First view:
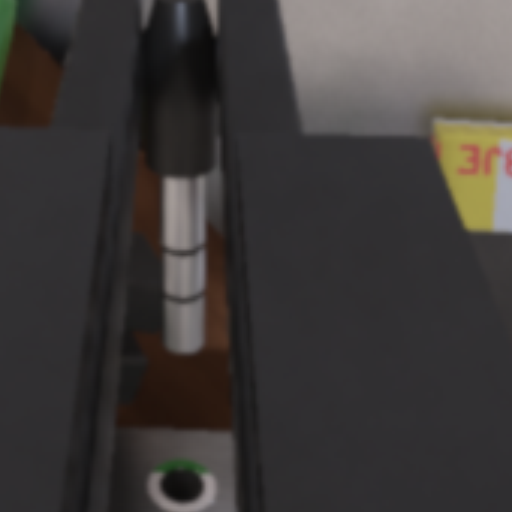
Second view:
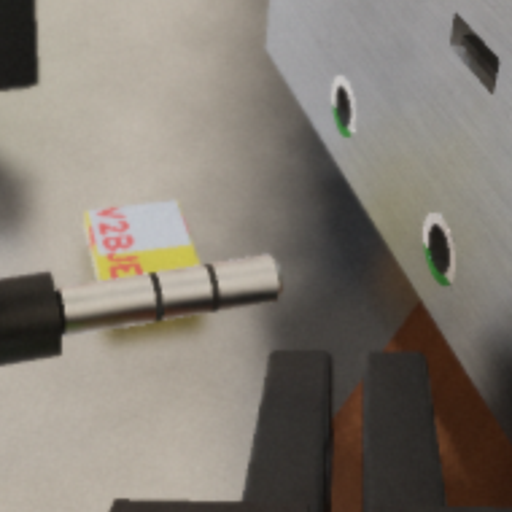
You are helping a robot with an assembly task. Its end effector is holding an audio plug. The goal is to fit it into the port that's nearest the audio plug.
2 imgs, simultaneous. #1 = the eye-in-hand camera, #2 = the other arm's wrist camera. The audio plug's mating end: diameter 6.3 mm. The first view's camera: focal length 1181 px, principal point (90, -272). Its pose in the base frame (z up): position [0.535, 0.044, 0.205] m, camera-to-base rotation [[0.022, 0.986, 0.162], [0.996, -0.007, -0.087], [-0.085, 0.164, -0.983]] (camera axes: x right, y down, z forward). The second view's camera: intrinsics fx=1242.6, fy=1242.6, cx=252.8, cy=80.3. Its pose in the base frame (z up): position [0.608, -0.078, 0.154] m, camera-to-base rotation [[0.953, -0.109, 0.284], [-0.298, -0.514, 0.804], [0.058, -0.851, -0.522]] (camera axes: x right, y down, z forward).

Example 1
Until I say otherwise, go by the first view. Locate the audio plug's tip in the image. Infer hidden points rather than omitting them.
(182, 344)
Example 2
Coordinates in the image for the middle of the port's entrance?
(182, 485)
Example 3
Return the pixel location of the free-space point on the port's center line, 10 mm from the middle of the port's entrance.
(181, 427)
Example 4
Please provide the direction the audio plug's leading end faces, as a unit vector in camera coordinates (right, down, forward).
[0.02, 0.99, 0.16]
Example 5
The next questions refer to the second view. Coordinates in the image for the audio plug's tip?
(277, 277)
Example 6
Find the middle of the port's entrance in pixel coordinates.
(439, 249)
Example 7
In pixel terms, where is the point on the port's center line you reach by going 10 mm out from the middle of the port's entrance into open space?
(372, 259)
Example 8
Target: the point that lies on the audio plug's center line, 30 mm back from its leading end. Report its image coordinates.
(54, 313)
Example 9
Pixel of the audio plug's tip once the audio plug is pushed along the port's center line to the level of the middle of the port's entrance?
(437, 251)
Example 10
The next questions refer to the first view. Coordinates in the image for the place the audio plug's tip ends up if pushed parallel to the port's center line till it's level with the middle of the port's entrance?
(184, 482)
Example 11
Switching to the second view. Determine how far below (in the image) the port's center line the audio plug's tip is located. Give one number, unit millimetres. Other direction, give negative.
0.2
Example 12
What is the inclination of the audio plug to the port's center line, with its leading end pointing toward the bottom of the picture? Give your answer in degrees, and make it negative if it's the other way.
0
